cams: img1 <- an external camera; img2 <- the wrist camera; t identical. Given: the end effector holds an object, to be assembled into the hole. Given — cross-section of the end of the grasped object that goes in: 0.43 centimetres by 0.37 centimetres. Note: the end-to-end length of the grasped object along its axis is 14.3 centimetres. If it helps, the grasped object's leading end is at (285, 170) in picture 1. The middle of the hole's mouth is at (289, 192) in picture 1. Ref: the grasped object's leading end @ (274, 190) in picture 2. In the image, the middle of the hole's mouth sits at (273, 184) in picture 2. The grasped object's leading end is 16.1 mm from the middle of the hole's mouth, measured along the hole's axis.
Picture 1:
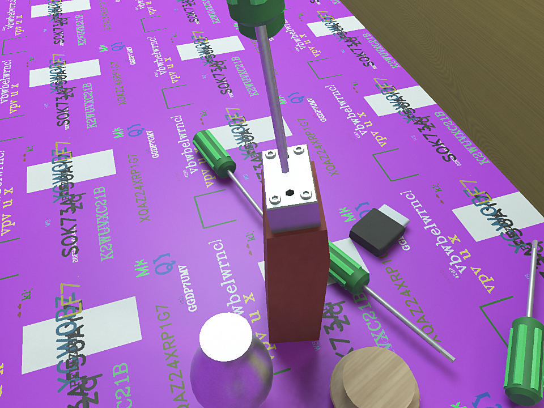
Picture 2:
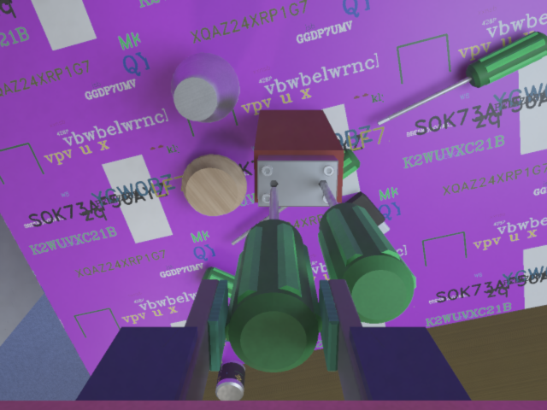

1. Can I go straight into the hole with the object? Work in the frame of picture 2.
Yes. It's lined up and straight, so guide it straight in.
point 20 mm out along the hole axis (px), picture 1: (284, 165)
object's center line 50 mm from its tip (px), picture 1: (271, 87)
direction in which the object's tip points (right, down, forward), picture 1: [0.15, 0.66, 0.74]
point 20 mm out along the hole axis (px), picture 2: (273, 192)
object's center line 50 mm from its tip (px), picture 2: (274, 217)
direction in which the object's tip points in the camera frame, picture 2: [0.00, -0.27, 0.96]
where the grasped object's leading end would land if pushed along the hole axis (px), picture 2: (274, 183)
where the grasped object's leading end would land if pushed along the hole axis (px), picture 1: (289, 192)
